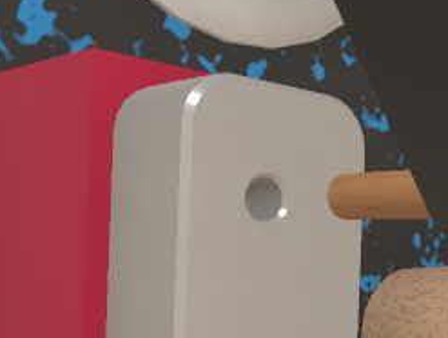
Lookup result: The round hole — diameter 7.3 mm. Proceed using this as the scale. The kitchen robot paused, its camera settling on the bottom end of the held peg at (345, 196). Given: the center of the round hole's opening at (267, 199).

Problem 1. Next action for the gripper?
It's lined up and straight, so guide it straight in.
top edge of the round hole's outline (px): (265, 176)
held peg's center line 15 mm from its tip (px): (415, 194)

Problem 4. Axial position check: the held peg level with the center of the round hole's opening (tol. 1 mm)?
no
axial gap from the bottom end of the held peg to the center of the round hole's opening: 19.4 mm
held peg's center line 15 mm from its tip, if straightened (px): (415, 194)
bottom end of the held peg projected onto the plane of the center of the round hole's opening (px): (267, 199)
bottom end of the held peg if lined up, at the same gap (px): (344, 196)
